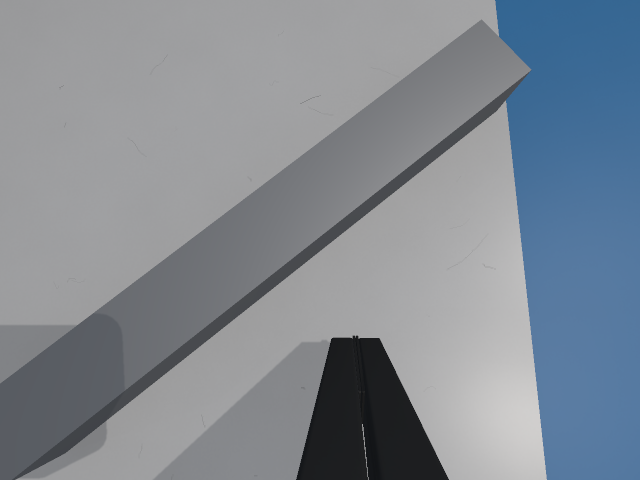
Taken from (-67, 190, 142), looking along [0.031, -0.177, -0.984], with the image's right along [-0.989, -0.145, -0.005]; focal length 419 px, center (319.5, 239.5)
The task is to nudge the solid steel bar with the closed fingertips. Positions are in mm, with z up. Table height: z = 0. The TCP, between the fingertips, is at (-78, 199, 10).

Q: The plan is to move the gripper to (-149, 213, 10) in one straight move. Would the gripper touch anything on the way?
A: No

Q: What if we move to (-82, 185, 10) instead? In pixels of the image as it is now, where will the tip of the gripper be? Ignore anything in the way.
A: (372, 306)

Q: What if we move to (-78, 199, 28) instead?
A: (358, 355)

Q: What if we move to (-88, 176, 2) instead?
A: (391, 282)
